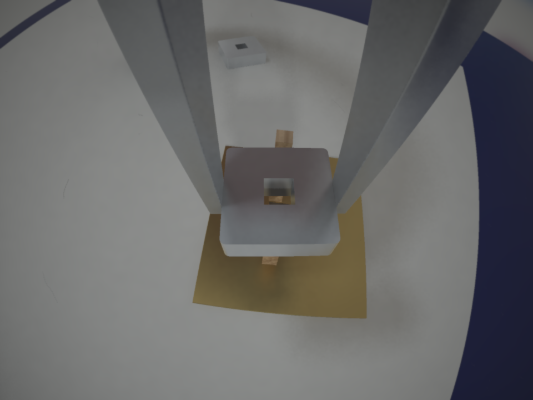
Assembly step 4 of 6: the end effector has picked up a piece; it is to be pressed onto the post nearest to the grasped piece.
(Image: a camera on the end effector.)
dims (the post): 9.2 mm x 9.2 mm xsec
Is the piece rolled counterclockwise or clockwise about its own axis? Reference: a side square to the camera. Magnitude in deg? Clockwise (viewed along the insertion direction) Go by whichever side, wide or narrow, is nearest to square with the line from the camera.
7° counterclockwise
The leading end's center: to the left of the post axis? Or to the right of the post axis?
Left
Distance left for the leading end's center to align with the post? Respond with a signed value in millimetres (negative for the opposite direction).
-0.8
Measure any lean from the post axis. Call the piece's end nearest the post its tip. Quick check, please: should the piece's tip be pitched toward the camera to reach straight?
Yes
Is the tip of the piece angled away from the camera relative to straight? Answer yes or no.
yes
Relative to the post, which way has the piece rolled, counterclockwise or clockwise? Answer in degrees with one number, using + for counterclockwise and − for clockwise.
6
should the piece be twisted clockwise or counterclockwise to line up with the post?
clockwise
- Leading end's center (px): [277, 207]
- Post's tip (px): [278, 211]
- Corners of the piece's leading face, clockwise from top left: [229, 166], [321, 166], [332, 255], [223, 256]
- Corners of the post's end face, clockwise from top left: [269, 201], [289, 204], [288, 222], [267, 219]
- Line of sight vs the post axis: 29°
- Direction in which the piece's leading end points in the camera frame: [0.00, 0.49, 0.87]
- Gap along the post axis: 3.3 mm
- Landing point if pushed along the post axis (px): [276, 211]
